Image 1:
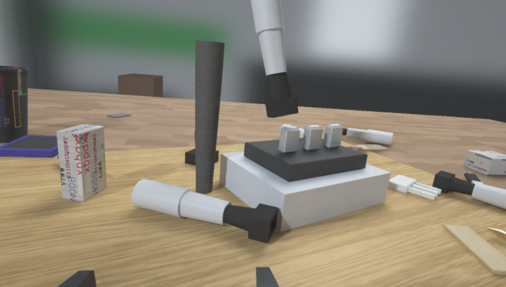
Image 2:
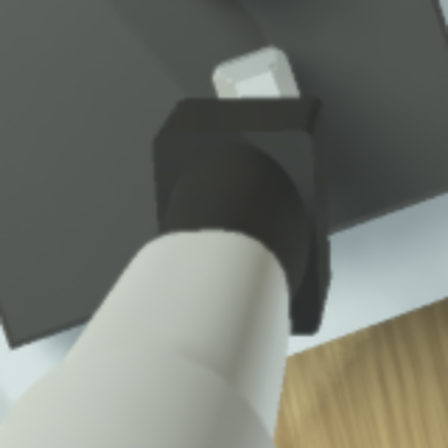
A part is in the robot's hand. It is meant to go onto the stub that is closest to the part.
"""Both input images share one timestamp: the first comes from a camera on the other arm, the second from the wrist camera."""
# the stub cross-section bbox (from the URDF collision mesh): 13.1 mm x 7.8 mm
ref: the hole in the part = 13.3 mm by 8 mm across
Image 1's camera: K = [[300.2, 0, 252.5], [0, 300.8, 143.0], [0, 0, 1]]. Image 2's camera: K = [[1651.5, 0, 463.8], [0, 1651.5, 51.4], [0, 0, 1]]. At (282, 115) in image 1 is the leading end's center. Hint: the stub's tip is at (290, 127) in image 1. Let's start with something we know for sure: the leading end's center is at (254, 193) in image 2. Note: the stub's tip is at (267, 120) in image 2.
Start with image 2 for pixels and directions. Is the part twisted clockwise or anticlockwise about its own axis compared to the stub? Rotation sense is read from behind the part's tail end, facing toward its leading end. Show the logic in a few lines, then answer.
Across its leading end, its midline runs from (181, 195) to (327, 191)
Matched to the stub, that would run from (185, 215) to (323, 171)
So it's rolled about 17° clockwise
Answer: clockwise
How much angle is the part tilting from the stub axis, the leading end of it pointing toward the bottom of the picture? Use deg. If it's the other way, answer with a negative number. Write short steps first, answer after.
Leading end at (254, 193)
30 mm back along its center line: (206, 316)
If it were straight, that would be at (261, 234)
The difference has a component of 83.1 px toward the bottom of the picture
At about 12.73 px/mm, that's 83.1 / 12.73 = 6.5 mm
Its tail end leans asin(6.5 / 30) = 13° that way, so its leading end points toward the top of the picture
Answer: -13
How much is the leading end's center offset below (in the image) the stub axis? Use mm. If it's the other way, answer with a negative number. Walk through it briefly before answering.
Leading end at (254, 193), stub at (267, 120)
Gap along the axis ≈ 8.1 mm
Pushed straight on, it lands at (253, 184)
Its miss has a component of 64.4 px toward the bottom of the picture
Scale that way ≈ 9.89 px/mm
Offset = 64.4 / 9.89 = 6.5 mm
Answer: 6.5
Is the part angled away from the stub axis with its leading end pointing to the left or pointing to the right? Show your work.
Leading end at (254, 193)
30 mm back along its center line: (206, 316)
If it were straight, that would be at (261, 234)
The difference has a component of 55.7 px to the left
At about 12.9 px/mm, that's 55.7 / 12.9 = 4.3 mm
Its tail end leans asin(4.3 / 30) = 8° that way, so its leading end points to the right
Answer: right
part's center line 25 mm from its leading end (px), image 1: (277, 79)
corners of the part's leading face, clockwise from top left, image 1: (266, 117), (291, 112), (299, 113), (273, 118)
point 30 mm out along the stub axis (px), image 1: (295, 84)
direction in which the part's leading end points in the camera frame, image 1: [0.17, 0.97, 0.16]
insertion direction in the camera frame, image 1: [-0.08, 0.96, 0.26]
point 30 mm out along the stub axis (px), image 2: (277, 142)
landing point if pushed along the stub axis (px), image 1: (281, 126)
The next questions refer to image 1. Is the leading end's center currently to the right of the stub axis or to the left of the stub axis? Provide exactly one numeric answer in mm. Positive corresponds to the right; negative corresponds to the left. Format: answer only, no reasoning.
-6.6
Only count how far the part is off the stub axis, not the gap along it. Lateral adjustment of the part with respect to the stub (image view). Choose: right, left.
Right
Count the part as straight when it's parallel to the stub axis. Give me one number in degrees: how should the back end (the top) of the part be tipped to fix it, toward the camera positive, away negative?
+3°
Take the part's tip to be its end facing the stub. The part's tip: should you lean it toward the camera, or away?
away
